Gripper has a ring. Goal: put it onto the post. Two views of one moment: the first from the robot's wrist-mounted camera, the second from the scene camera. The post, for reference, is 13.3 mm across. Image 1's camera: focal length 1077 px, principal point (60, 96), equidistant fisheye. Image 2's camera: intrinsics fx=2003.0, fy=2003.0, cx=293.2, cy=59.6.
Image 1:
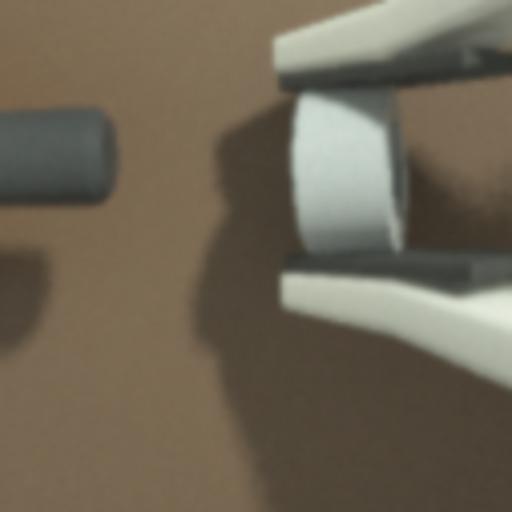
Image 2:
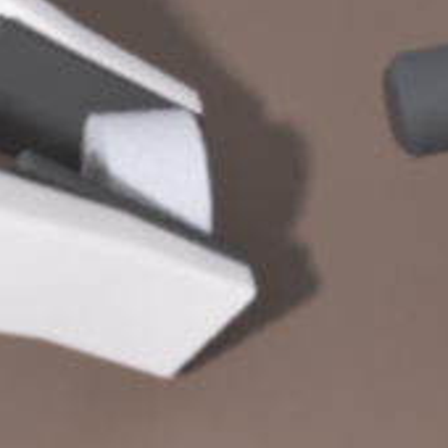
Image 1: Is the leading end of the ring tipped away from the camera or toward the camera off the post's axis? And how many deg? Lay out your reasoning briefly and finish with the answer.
If it were straight, the ring would be seen about 88° from end-on
It's seen about 78° from end-on
Its back end leans 88 - 78 = 10° toward the camera, so its leading end points away from the camera
Answer: Away, 10°

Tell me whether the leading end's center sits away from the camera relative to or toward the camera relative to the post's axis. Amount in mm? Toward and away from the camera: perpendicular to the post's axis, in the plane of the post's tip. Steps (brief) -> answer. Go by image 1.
Image 1: leading end at (310, 172), post at (110, 155)
Image 2: leading end at (191, 198), post at (393, 108)
Let g be the gap along the axis, d the offset away from image 1's camera, and s the offset downward in image 1
s ≈ 3.2 mm
In image 1 it looks 27.6 mm out along the axis: 0.97 g + 0.22 d = 27.6
In image 2 it looks 6.6 mm across the axis (down is positive): 0.72 d - 0.69 s = 6.6
Solving: g = 25.7 mm, d = 12.2 mm
Answer: Away, 12.2 mm
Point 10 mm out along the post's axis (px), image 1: (185, 152)
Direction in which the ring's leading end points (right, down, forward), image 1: [-0.91, 0.06, 0.42]
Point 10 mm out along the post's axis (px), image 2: (314, 122)
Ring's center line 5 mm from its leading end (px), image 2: (152, 200)
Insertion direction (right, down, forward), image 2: [0.97, -0.17, 0.15]
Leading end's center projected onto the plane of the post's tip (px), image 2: (386, 161)
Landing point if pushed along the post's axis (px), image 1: (130, 178)
